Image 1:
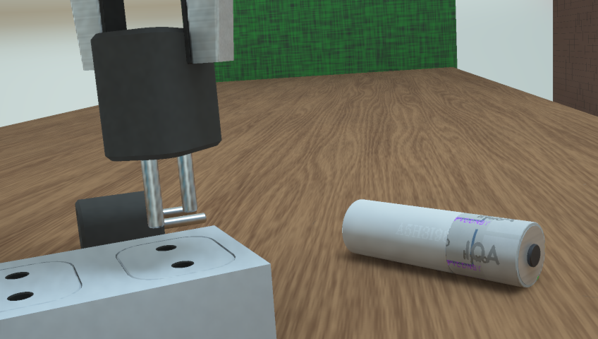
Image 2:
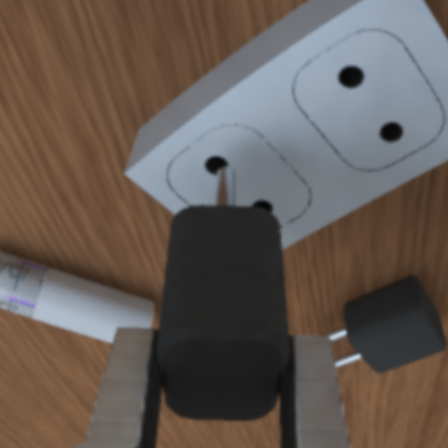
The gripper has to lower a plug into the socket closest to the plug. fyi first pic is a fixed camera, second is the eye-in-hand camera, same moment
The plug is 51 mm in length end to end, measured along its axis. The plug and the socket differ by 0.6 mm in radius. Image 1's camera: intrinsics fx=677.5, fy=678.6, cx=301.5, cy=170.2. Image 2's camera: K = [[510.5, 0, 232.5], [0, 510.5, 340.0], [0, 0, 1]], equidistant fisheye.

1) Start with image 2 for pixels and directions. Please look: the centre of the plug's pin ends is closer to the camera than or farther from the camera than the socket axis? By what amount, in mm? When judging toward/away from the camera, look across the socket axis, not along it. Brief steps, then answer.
Image 2: tip at (225,203), socket at (240,187)
Image 1: tip at (174,218), socket at (174,255)
Let g be the gap along the axis, d the offset away from image 2's camera, and s the offset to the right in image 2
s ≈ -3.6 mm
In image 2 it looks 4.1 mm out along the axis: 0.6 g + 0.8 d + 0.02 s = 4.1
In image 1 it looks 10.2 mm out along the axis: 0.96 g + 0.24 d + 0.14 s = 10.2
Solving: g = 12.1 mm, d = -3.9 mm
Final answer: Closer, 3.9 mm
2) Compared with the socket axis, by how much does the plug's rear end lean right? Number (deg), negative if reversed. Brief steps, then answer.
Tip at (225,203)
50 mm back along its center line: (222,380)
If it were straight, that would be at (215,376)
The difference has a component of 6.8 px right
At about 5.4 px/mm, that's 6.8 / 5.4 = 1.3 mm
Its rear end leans asin(1.3 / 50) = 1° that way, so its tip points left
Final answer: 1
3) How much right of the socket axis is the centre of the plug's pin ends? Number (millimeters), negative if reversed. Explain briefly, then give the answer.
Tip at (225,203), socket at (240,187)
Gap along the axis ≈ 12.2 mm
Pushed straight in, it lands at (226,175)
Its miss has a component of 13.6 px left
Scale that way ≈ 3.75 px/mm
Offset = 13.6 / 3.75 = 3.6 mm
Final answer: -3.6
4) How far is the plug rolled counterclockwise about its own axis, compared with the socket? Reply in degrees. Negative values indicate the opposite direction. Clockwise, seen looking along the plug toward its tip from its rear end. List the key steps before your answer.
Across its tip, its midline runs from (216,203) to (233,203)
Matched to the socket, that would run from (218,207) to (231,199)
So it's rolled about 43° clockwise
Final answer: -43
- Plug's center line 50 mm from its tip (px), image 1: (153,36)
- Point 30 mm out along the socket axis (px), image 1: (163,153)
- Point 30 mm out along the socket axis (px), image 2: (237,266)
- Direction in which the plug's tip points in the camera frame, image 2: [0.00, -0.83, 0.56]
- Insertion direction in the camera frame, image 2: [0.03, -0.81, 0.59]
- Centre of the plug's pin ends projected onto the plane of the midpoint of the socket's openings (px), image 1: (178,260)
